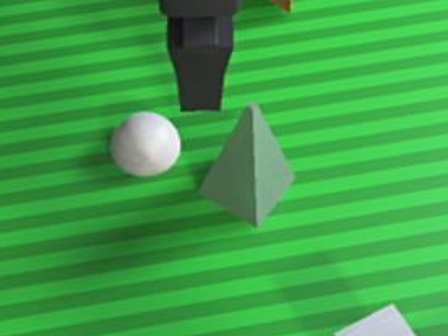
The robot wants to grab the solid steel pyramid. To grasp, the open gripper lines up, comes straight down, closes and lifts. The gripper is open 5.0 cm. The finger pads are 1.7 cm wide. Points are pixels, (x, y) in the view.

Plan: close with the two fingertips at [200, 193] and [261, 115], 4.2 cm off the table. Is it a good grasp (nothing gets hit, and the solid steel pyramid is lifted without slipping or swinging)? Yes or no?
Yes
